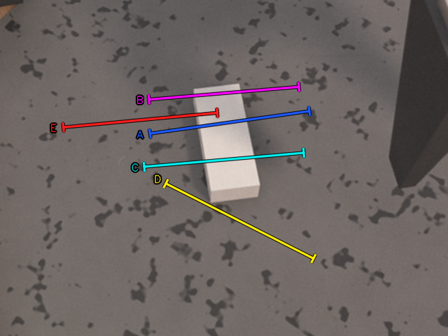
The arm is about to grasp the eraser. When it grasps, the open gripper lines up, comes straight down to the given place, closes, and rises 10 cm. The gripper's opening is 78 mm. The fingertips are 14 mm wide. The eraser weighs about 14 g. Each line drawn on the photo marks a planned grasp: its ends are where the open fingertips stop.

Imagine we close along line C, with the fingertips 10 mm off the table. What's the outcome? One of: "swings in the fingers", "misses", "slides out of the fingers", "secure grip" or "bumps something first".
secure grip
